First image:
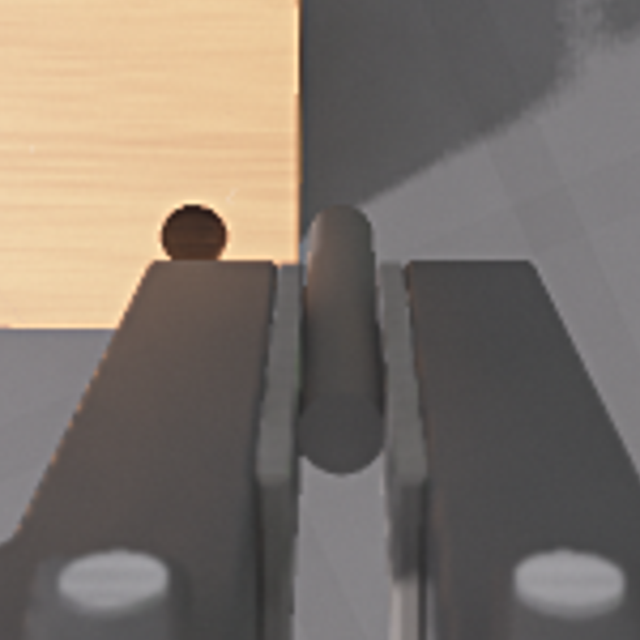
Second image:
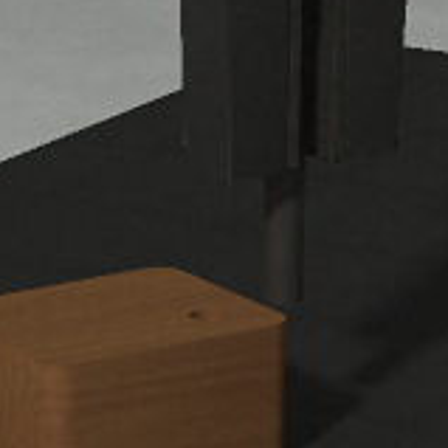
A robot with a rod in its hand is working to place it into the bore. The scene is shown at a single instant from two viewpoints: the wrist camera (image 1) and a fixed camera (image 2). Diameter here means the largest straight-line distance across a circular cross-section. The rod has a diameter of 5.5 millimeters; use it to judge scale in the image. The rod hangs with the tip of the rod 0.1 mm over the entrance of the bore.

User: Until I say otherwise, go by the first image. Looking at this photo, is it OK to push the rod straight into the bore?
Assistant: Not yet. Move the rod 12 mm to the left and 2 mm away from the viewer. Then slide it straight in.
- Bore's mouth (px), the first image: (194, 236)
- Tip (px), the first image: (341, 235)
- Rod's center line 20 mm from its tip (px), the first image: (341, 315)
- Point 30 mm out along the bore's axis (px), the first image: (157, 365)
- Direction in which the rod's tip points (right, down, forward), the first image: [0.00, -0.18, 0.98]
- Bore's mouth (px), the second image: (209, 315)
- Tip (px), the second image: (282, 298)
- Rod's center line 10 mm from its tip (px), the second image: (284, 230)
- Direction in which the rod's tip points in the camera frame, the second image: [0.03, 0.95, 0.31]
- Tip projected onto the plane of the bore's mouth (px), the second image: (282, 299)
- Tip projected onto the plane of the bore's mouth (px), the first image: (341, 235)
